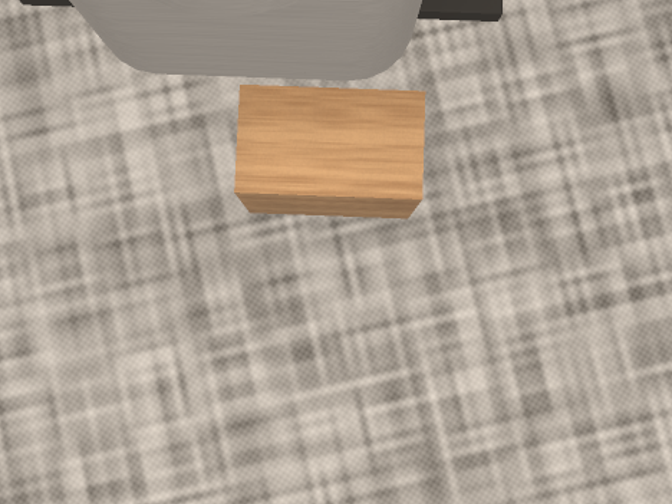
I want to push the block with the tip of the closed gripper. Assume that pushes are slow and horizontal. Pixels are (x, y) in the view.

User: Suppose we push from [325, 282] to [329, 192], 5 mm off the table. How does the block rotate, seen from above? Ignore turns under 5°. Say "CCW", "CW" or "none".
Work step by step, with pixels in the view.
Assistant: In the view, it goes mostly up.
The center of mass is at [330, 156]. Projected to the push's height, it's at [330, 166].
The push's line passes through the center of mass.
Pushing up, through the center of mass, slides it with almost no turn.
Answer: none
